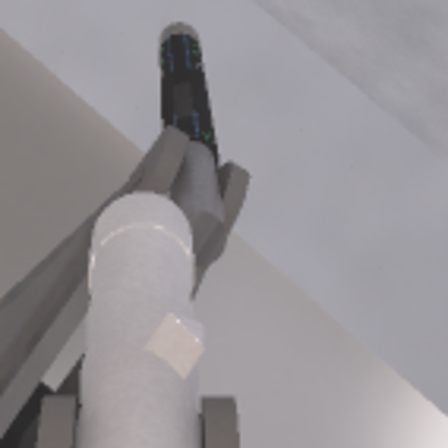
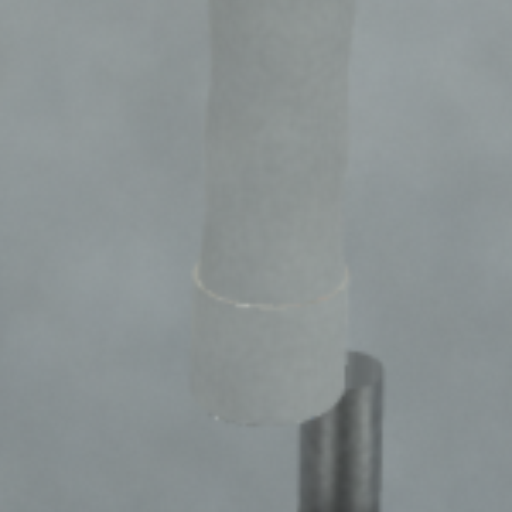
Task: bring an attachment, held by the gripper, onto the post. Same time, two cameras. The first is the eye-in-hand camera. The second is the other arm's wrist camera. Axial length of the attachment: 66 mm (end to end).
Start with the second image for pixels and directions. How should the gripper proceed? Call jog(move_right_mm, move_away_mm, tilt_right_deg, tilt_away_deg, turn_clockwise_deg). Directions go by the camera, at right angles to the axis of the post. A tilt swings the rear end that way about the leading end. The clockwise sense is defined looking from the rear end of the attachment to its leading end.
jog(7.0, 4.1, -1, 2, 0)
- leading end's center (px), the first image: (142, 241)
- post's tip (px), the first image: (199, 238)
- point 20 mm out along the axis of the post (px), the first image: (205, 301)
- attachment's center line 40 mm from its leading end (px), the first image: (139, 401)
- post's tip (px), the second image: (342, 369)
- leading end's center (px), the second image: (267, 386)
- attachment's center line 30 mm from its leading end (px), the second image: (279, 64)
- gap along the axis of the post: 0.4 mm
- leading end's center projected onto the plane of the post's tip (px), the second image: (267, 390)
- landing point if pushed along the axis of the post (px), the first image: (142, 239)
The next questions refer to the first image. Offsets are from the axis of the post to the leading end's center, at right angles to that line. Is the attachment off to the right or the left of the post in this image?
The left
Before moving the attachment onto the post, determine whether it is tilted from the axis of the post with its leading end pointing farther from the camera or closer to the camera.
closer
